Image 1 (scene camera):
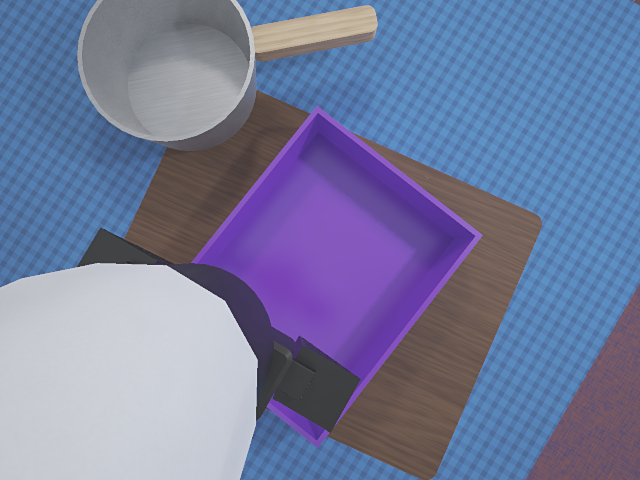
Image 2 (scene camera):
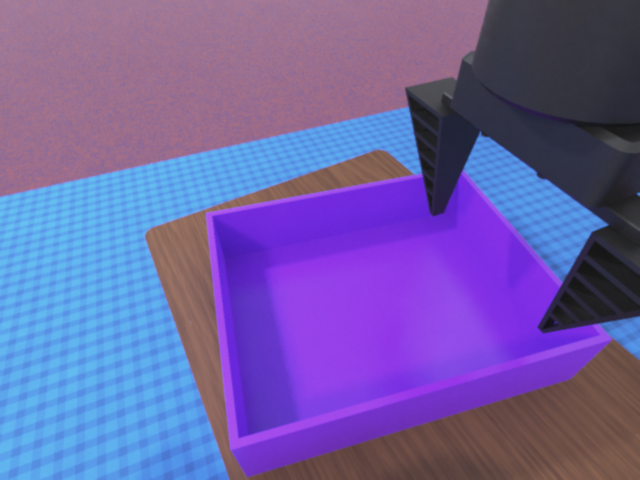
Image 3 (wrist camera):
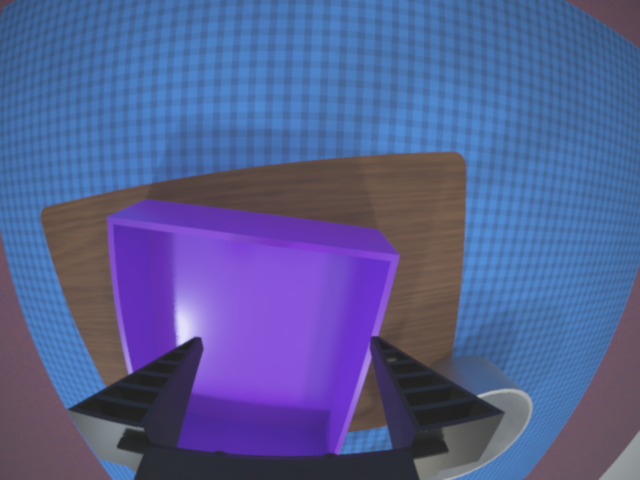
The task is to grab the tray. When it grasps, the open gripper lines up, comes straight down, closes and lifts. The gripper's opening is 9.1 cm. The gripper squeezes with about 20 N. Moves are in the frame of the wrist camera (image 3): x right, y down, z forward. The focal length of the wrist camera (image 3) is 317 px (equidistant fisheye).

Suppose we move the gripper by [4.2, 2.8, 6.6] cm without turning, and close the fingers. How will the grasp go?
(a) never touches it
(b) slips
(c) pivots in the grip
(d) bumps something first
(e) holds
e
